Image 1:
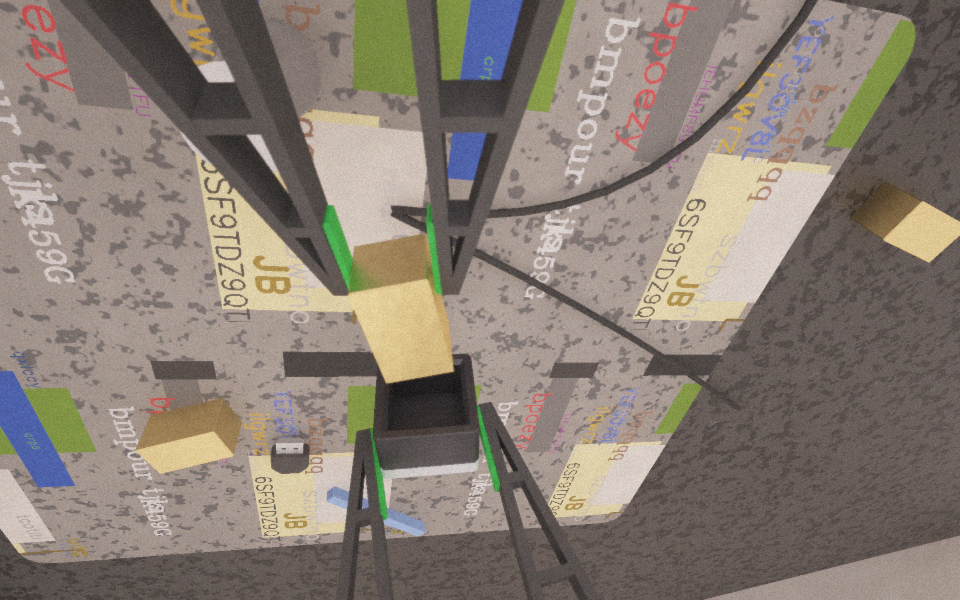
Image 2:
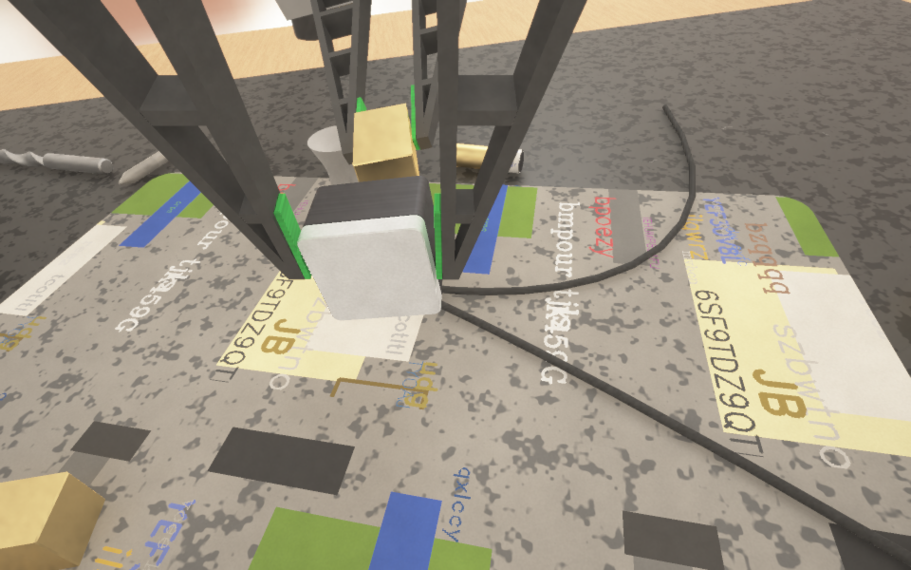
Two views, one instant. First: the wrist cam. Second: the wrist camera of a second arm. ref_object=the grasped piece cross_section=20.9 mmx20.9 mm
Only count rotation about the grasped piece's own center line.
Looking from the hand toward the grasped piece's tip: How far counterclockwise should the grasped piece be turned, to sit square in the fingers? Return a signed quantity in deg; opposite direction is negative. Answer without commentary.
-6

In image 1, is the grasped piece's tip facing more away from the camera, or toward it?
Away

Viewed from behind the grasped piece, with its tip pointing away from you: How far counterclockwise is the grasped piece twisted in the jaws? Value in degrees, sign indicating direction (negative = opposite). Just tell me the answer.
+6
